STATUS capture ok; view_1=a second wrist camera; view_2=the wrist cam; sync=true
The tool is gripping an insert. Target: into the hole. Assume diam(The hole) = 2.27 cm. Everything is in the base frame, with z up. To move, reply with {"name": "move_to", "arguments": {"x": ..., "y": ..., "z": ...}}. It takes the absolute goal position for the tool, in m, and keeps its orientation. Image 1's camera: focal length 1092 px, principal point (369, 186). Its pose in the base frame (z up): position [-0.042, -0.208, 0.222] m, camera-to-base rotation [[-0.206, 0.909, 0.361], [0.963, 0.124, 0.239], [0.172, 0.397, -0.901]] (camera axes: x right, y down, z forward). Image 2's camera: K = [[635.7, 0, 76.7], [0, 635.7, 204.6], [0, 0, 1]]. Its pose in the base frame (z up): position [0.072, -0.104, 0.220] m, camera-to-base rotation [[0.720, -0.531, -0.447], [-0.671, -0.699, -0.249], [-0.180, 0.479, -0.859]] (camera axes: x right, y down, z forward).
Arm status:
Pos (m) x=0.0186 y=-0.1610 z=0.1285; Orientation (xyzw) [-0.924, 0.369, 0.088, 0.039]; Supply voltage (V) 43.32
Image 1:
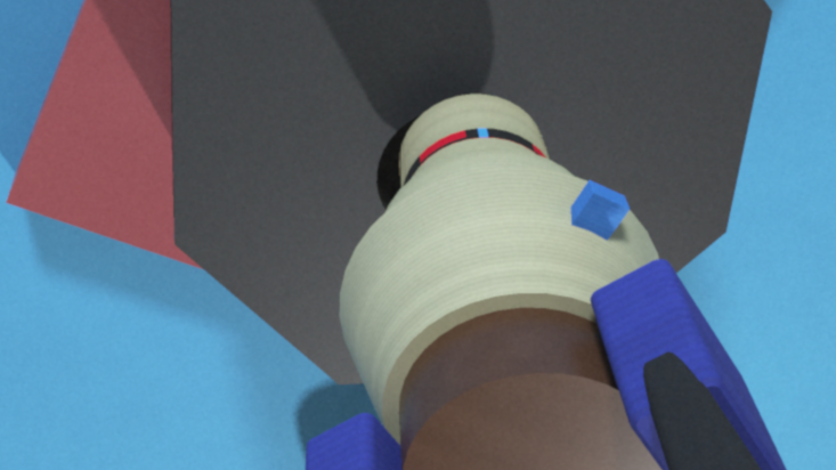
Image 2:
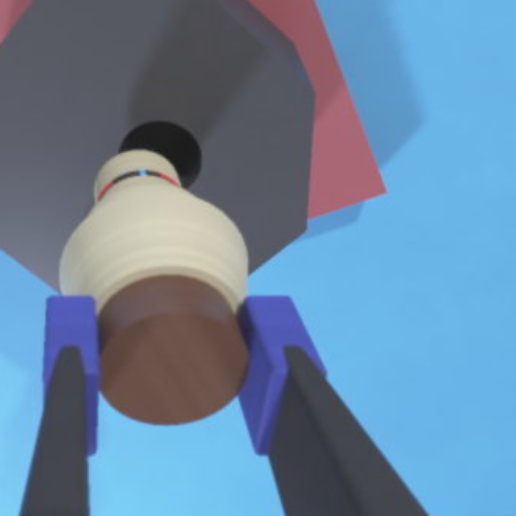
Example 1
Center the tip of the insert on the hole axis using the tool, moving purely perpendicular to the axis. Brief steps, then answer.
Now at x=0.0186 y=-0.1610 z=0.1285
Move by x=0.0067 y=-0.0005 z=0.0000
x: 0.0186 + 0.0067 = 0.0253
y: -0.1610 - 0.0005 = -0.1615
z: 0.1285 + 0.0000 = 0.1285
=> {"name": "move_to", "arguments": {"x": 0.0253, "y": -0.1615, "z": 0.1285}}
